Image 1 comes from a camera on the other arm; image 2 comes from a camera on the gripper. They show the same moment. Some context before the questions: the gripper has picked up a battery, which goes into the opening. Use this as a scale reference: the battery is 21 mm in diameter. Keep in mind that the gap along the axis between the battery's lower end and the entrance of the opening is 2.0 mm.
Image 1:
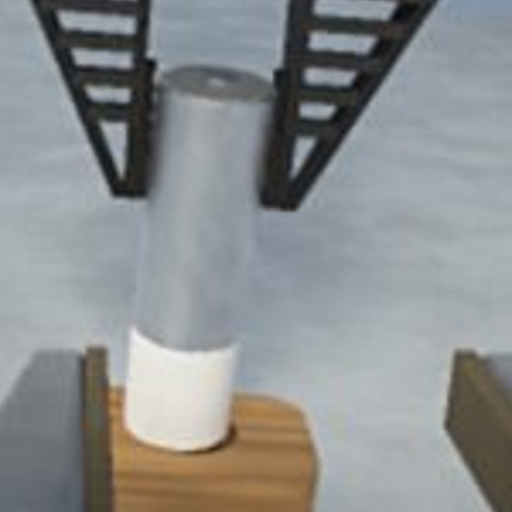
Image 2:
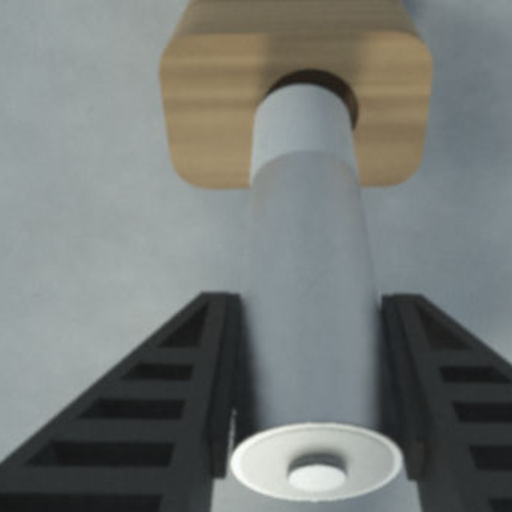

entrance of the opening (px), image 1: [183, 428]
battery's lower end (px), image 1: [175, 422]
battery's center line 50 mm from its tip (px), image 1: [204, 190]
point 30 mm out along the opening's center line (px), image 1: [198, 289]
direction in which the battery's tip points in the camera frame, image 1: [-0.09, 0.86, 0.51]
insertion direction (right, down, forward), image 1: [-0.08, 0.91, 0.40]
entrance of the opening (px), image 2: [310, 113]
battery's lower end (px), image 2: [301, 124]
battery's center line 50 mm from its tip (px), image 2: [310, 322]
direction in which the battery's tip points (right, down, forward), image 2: [0.00, -0.59, 0.81]
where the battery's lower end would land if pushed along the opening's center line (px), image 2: [301, 119]
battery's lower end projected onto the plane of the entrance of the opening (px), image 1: [174, 431]
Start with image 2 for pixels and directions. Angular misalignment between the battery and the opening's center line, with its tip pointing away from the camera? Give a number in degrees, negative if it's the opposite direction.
-7.1
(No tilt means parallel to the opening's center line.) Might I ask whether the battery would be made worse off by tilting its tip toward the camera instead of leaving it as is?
Yes
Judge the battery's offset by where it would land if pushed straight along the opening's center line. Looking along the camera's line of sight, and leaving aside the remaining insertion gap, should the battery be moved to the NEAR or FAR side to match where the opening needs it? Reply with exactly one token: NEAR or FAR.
NEAR
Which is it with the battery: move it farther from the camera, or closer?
Move it closer to the camera, 1.4 mm.
